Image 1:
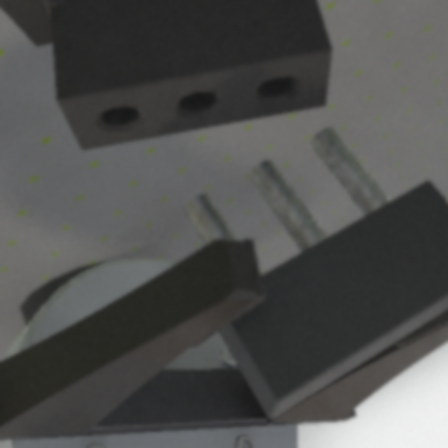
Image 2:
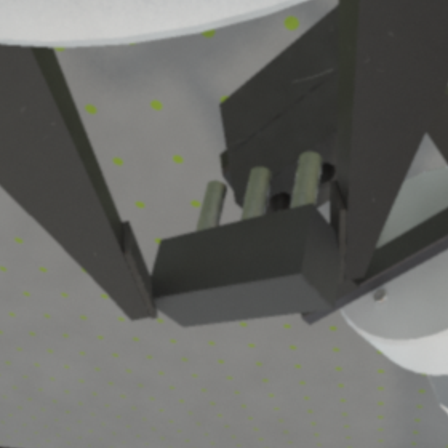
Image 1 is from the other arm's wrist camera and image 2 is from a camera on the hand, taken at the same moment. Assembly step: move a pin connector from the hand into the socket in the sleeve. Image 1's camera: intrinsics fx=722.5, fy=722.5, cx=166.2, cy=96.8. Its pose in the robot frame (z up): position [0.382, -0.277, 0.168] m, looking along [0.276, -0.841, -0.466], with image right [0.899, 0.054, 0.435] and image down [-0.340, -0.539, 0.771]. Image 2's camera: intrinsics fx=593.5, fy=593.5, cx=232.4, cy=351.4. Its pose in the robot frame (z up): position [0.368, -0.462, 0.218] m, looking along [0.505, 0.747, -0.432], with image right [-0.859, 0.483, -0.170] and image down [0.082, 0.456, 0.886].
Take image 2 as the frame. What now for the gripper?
Tilt the pin connector's rear end 20° to the right and 8° toward the viewer, pivoting on its leading end. Roll it 6° anticlockwise, as seen from its rear end. Move the pin connector 13.0 mm to the right and 9.9 mm away from the viewer. Then push it straight in.
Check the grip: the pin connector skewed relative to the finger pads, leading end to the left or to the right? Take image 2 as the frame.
Right
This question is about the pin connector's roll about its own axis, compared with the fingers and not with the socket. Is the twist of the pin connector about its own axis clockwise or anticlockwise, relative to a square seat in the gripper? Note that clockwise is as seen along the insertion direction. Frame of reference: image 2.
Anticlockwise
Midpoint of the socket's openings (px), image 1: [198, 105]
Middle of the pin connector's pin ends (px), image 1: [260, 168]
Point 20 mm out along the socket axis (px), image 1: [222, 229]
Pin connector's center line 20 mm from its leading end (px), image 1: [334, 272]
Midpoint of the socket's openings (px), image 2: [323, 175]
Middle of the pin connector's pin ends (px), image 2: [261, 174]
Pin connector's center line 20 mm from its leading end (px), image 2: [244, 253]
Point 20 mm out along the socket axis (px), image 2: [341, 236]
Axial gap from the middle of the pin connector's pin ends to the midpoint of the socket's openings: 5.4 mm
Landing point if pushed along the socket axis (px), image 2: [258, 158]
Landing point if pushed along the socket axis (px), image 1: [253, 139]
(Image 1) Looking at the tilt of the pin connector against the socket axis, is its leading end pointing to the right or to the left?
Left
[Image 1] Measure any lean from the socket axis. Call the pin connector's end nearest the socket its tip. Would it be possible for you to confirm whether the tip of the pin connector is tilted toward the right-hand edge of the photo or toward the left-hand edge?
It is tilted toward the left-hand edge.
